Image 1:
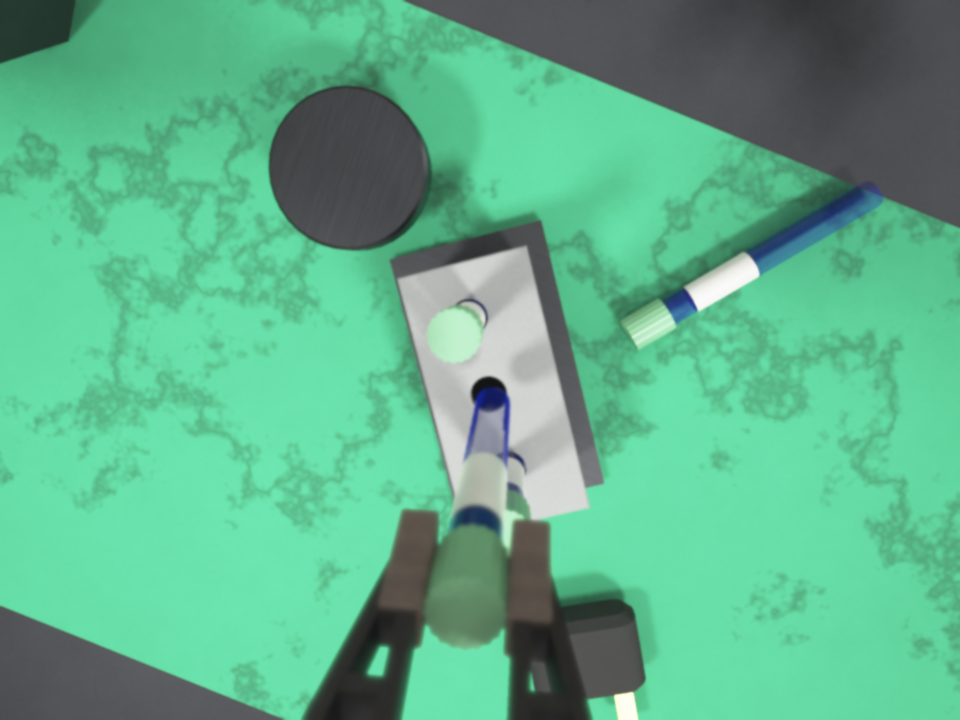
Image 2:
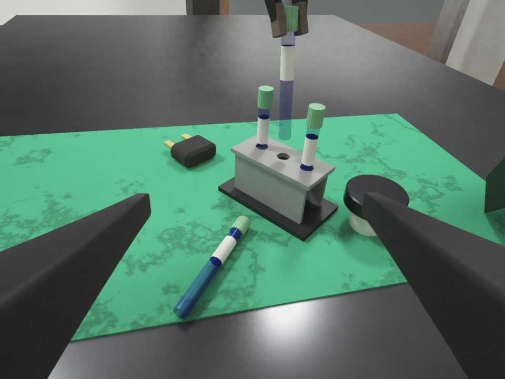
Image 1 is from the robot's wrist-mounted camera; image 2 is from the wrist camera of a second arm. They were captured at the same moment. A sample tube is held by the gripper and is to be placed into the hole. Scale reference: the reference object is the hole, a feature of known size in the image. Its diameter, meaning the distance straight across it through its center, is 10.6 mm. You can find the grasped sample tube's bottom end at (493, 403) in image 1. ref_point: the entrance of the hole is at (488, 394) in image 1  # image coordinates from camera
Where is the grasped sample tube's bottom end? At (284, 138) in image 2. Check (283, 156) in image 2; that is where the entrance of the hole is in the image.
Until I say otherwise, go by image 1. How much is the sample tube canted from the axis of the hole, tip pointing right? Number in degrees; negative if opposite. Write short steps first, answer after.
Tip at (493, 403)
50 mm back along its center line: (481, 486)
If it were straight, that would be at (484, 455)
The difference has a component of 3.1 px left
At about 5.25 px/mm, that's 3.1 / 5.25 = 0.6 mm
Its tail end leans asin(0.6 / 50) = 1° that way, so its tip points right
So: 1
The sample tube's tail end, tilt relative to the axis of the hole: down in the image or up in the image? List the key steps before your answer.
Tip at (493, 403)
50 mm back along its center line: (481, 486)
If it were straight, that would be at (484, 455)
The difference has a component of 32.3 px down in the image
At about 5.1 px/mm, that's 32.3 / 5.1 = 6.3 mm
Its tail end leans asin(6.3 / 50) = 7° that way, so its tip points up in the image
So: Down
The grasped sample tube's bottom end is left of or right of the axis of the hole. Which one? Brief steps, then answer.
Tip at (493, 403), hole at (488, 394)
Gap along the axis ≈ 17.3 mm
Pushed straight in, it lands at (495, 390)
Its miss has a component of 6.3 px right
Scale that way ≈ 3.51 px/mm
Offset = 6.3 / 3.51 = 1.8 mm
So: Right
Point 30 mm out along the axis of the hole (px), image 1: (484, 417)
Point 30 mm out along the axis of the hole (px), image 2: (287, 122)
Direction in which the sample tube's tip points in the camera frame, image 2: [0.02, 0.86, 0.51]
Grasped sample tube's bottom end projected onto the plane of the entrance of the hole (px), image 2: (282, 157)
